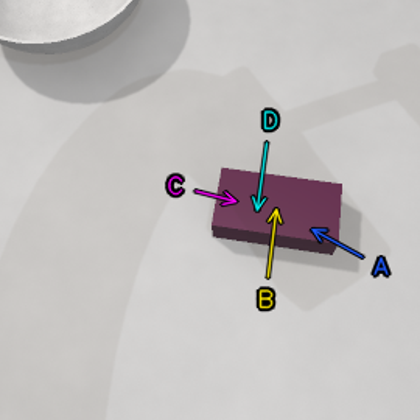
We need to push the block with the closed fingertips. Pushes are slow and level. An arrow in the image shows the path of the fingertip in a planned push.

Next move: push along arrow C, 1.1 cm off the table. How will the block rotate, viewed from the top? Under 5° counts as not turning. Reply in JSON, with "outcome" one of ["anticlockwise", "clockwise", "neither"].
{"outcome": "neither"}
